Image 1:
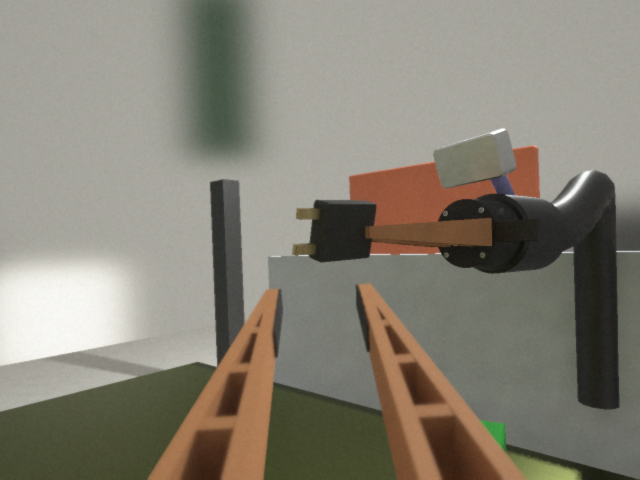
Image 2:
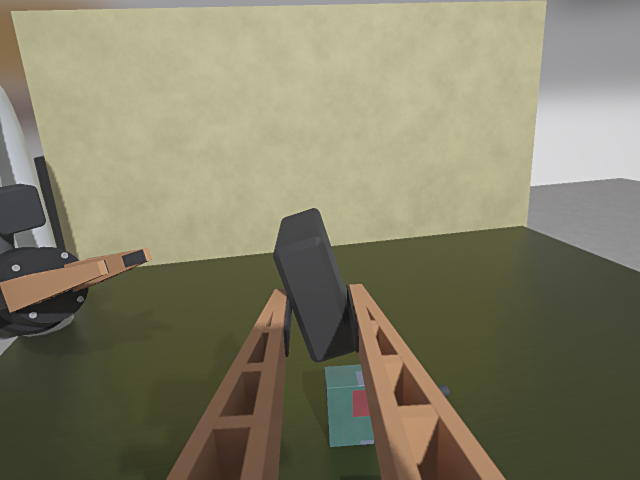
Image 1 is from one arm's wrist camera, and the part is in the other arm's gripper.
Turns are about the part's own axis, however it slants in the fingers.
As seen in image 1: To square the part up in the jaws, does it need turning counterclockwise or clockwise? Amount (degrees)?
Counterclockwise, 15.1 degrees
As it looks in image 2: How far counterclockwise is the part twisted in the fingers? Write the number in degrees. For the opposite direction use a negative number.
15.1
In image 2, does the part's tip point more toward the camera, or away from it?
Away
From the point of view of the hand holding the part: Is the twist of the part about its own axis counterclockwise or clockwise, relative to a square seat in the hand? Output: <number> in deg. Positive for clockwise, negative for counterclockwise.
-15.1
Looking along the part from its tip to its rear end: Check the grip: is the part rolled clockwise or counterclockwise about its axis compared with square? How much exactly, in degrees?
Clockwise, 15.1 degrees
